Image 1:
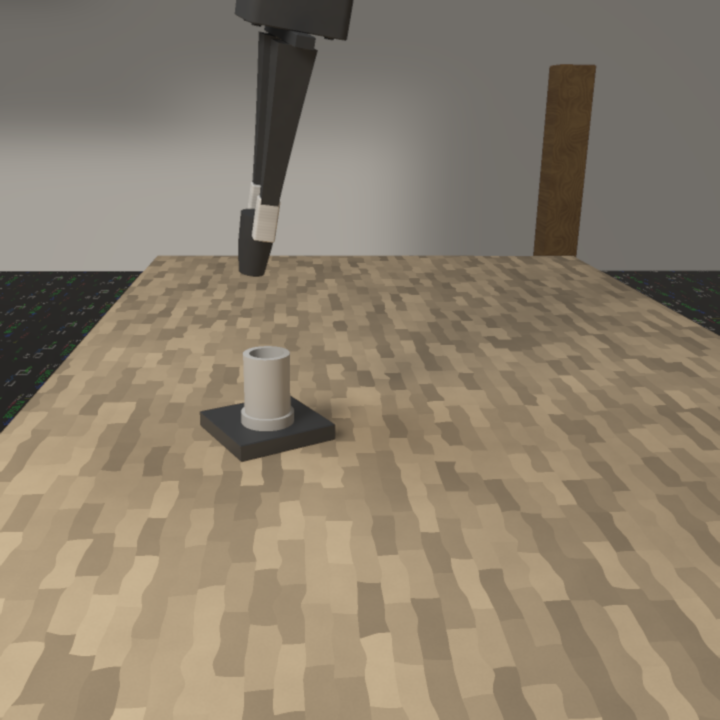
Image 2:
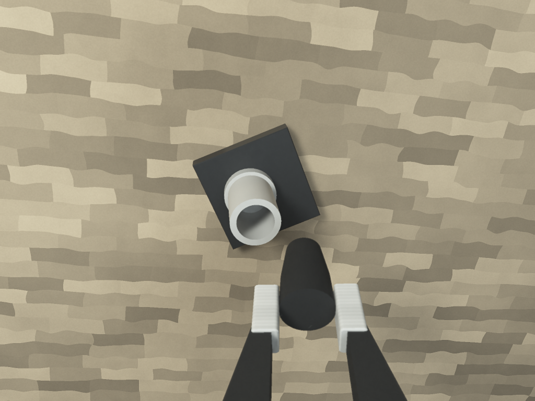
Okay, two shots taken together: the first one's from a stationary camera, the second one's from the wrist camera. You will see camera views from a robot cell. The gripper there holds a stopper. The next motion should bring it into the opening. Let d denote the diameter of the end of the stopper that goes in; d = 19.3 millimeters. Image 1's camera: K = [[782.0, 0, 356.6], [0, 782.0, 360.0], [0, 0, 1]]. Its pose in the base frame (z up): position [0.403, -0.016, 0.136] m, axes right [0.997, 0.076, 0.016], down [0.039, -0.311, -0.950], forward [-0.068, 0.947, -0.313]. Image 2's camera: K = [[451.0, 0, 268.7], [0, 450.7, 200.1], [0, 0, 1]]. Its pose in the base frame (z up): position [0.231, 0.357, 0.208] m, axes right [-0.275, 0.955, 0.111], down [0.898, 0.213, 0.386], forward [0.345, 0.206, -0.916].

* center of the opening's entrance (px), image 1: (266, 353)
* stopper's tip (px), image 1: (251, 272)
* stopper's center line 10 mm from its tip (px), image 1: (253, 255)
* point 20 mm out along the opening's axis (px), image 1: (265, 318)
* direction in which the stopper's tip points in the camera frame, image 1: [-0.18, 0.90, 0.40]
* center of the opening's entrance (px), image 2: (255, 222)
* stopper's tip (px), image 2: (303, 251)
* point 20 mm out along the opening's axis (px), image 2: (259, 241)
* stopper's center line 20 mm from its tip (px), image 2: (305, 284)
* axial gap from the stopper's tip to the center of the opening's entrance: 43.0 mm
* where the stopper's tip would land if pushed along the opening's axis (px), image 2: (288, 210)
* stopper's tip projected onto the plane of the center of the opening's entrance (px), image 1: (253, 344)
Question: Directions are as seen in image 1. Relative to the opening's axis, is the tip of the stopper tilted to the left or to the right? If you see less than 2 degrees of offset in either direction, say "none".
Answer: left
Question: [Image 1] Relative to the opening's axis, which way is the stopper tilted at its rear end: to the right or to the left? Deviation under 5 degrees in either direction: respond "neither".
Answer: right
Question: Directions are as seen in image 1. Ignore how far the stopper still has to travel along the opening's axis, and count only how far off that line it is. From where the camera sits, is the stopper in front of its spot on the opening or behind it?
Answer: behind
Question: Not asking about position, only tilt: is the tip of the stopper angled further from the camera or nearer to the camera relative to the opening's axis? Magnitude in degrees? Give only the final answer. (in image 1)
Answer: further, 7 degrees
